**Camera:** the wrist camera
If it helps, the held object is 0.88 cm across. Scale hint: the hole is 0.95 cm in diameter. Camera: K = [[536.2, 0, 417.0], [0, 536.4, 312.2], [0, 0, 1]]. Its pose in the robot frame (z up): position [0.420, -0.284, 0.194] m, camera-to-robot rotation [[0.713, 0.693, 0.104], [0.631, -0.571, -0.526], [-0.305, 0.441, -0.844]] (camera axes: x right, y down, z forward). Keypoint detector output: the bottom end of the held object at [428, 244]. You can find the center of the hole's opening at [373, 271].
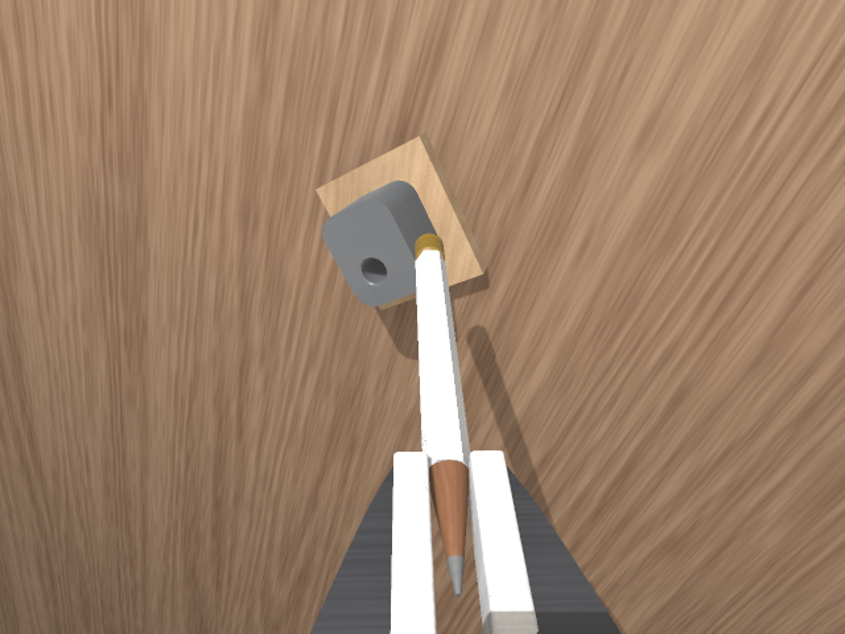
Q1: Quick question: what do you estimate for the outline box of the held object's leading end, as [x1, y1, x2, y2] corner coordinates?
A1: [417, 234, 439, 254]
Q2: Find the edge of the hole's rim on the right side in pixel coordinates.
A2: [386, 273]
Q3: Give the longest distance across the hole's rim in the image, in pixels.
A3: 27
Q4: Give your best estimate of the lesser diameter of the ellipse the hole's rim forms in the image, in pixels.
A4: 23
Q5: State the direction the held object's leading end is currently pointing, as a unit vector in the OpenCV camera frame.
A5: [-0.02, -0.57, 0.82]
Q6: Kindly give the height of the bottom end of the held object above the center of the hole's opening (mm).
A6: 10.0
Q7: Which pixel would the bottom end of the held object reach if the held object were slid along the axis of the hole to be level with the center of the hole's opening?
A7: [437, 234]
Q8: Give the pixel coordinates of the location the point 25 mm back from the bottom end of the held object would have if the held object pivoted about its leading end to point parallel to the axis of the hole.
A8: [401, 276]
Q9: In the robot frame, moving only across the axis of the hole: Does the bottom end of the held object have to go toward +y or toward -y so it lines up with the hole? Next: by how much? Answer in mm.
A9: 27.1 mm -y
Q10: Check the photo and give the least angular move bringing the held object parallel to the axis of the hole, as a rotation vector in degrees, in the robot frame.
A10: [7, -19, 0]
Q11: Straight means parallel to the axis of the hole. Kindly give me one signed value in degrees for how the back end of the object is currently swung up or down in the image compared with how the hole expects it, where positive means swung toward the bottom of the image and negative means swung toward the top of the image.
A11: +6.9°
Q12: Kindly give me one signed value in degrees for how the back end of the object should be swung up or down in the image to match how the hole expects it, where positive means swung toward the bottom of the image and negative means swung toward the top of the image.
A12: -6.9°
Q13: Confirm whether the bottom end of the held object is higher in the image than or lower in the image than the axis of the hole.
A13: higher
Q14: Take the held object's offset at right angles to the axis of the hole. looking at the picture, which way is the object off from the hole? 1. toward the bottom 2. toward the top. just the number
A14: 2
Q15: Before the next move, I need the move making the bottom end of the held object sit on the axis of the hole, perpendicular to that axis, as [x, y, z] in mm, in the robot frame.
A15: [-6.6, -27.1, 0.0]
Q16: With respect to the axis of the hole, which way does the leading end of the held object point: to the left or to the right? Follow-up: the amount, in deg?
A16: 18.9 deg left
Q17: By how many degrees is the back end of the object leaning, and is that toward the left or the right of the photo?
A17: 18.9°, toward the right.
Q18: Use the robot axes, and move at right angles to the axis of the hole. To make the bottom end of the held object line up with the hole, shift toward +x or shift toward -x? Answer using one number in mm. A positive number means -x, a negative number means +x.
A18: 6.6
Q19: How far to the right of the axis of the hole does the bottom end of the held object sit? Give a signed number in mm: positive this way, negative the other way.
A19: 22.9
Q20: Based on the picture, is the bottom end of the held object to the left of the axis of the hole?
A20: no
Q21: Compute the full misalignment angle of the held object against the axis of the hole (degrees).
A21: 20.2
